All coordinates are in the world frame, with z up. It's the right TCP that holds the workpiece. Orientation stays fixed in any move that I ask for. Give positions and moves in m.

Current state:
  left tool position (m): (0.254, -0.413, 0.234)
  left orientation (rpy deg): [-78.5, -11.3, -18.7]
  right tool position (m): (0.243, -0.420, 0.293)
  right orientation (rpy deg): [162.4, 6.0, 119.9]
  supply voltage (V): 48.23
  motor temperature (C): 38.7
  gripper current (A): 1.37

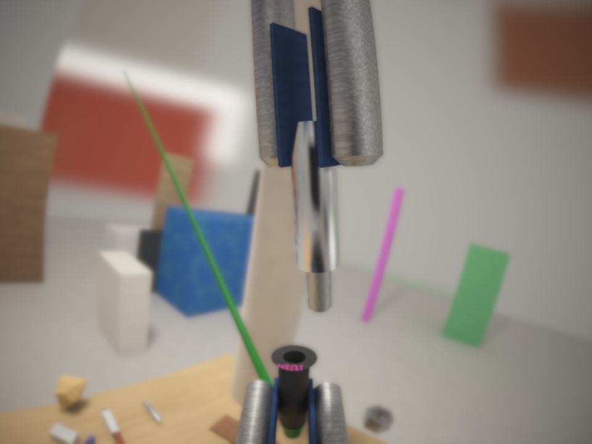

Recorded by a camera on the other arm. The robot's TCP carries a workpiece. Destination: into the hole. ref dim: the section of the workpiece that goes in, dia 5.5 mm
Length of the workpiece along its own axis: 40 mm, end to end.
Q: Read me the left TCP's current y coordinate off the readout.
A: -0.413
